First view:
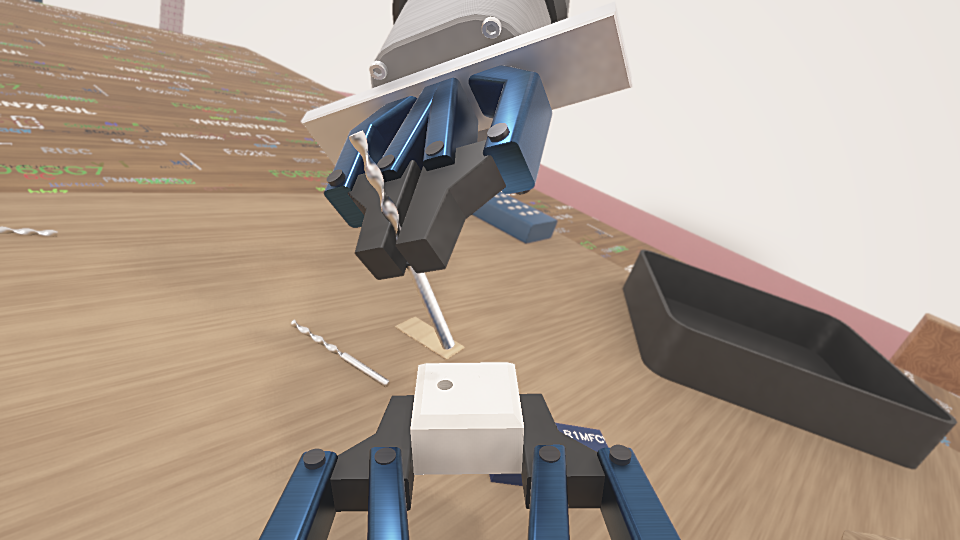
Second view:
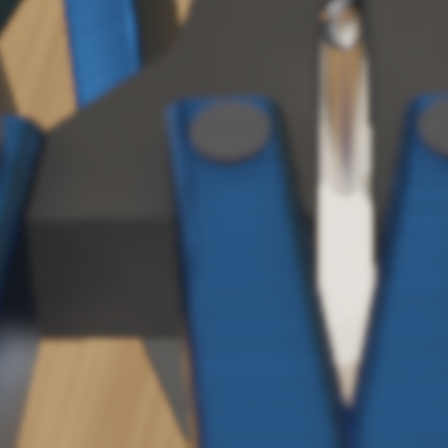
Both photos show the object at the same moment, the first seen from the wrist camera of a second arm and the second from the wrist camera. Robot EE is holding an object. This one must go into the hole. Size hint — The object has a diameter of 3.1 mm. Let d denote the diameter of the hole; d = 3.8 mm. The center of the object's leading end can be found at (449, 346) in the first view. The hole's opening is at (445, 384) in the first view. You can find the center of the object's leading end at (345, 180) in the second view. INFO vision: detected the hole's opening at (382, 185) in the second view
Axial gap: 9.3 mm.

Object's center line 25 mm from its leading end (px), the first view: (408, 253)
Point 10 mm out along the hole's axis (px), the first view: (443, 350)
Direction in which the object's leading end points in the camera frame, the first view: [0.33, 0.85, 0.42]
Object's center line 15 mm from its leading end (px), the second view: (343, 85)
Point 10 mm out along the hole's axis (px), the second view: (345, 143)
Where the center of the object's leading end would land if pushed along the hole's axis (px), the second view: (380, 218)
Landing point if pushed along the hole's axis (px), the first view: (450, 378)
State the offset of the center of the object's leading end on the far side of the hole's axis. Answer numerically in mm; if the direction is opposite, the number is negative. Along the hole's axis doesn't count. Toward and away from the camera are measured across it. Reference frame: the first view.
2.3
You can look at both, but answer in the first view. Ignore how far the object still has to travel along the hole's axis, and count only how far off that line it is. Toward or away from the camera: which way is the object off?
Away from the camera
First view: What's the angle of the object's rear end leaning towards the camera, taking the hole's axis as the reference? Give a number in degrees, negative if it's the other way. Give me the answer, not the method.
-1
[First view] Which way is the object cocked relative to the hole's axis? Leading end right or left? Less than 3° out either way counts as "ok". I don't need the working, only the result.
Right
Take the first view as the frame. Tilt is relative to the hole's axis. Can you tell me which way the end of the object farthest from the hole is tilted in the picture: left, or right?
Left
